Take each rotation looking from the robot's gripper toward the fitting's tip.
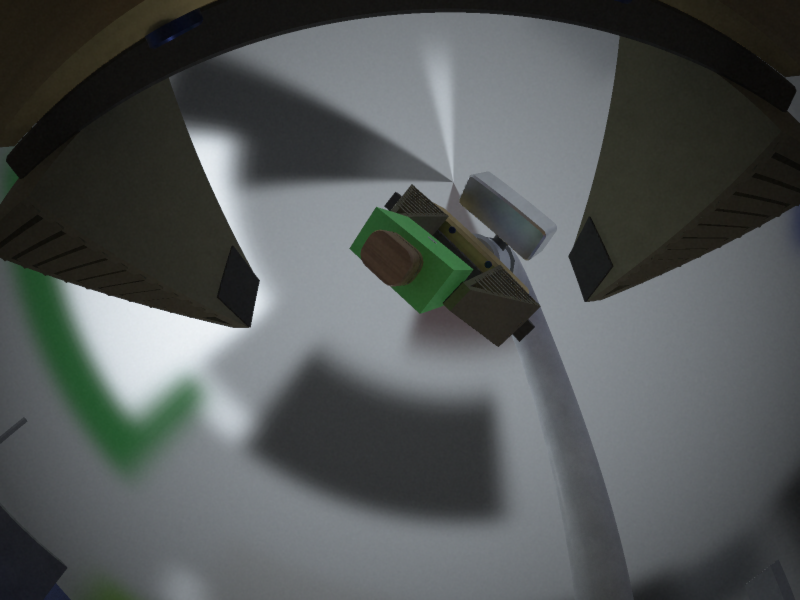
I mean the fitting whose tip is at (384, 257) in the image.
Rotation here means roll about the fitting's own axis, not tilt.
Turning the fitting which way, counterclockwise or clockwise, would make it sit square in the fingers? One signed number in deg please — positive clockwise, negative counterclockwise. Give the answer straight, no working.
-5
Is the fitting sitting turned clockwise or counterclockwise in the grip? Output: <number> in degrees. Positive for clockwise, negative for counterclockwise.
+5
